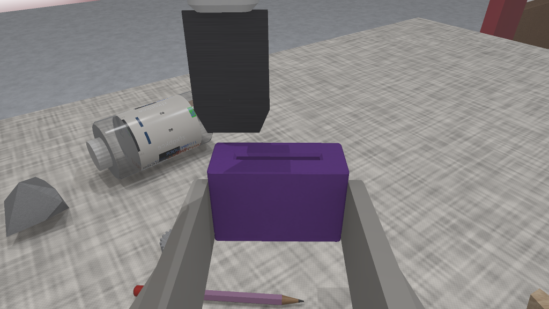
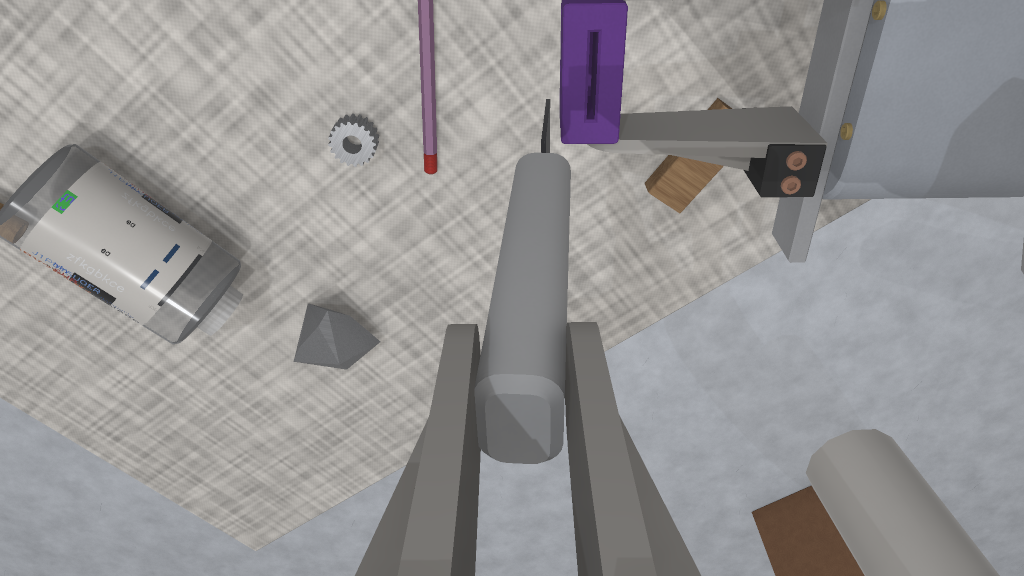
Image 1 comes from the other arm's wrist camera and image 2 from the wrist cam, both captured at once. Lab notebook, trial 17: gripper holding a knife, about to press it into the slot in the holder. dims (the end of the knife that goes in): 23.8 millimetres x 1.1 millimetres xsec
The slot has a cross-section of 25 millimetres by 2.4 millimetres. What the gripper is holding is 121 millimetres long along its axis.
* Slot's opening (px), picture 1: [278, 156]
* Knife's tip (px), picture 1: [233, 132]
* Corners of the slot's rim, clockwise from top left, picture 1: [236, 154], [319, 154], [320, 158], [235, 158]
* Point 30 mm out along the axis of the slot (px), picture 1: [278, 56]
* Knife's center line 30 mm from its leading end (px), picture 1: [226, 37]
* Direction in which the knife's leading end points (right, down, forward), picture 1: [0.01, 0.88, 0.48]
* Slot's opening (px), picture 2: [592, 78]
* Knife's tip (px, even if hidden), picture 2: [549, 128]
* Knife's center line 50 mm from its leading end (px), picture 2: [540, 208]
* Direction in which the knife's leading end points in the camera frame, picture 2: [0.08, -0.57, 0.82]
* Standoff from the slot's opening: 1.5 mm
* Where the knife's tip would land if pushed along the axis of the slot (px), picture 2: [548, 127]
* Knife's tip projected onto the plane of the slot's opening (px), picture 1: [233, 136]
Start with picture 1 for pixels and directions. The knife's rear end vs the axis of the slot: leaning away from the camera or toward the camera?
Away
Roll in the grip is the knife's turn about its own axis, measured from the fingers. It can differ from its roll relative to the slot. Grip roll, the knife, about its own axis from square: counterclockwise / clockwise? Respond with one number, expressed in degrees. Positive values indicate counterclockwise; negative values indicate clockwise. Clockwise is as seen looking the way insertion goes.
0.0
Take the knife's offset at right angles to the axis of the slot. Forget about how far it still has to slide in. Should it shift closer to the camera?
Yes
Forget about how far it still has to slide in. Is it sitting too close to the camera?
No
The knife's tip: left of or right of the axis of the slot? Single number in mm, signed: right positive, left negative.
-13.6
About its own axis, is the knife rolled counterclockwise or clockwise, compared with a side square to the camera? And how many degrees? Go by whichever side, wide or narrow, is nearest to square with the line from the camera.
Clockwise, 8.1°
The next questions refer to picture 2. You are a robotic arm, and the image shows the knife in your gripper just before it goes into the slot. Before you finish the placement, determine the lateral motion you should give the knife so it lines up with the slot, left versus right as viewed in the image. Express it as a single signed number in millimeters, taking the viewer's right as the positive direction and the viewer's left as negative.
+14.0 mm
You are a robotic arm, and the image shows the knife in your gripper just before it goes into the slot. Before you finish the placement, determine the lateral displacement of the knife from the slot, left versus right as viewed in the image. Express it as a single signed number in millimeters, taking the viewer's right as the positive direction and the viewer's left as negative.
-14.0 mm
